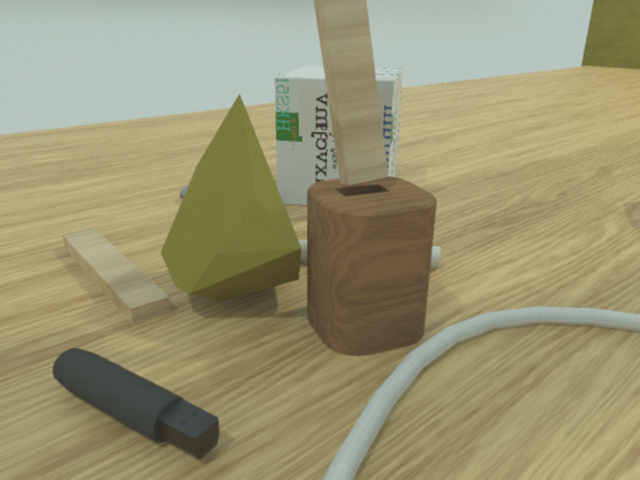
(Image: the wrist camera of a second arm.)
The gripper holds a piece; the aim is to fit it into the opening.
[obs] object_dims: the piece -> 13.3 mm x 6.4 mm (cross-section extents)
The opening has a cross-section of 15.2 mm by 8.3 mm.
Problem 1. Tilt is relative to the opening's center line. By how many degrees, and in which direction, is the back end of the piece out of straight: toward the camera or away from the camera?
7°, away from the camera

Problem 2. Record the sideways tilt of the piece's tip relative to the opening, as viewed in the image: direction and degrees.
Right, 10°

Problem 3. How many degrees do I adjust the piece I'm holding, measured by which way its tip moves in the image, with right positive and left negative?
-10°

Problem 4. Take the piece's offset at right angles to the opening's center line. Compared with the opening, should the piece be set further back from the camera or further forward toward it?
Further forward

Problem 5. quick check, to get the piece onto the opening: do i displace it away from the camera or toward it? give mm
toward the camera, 1.8 mm
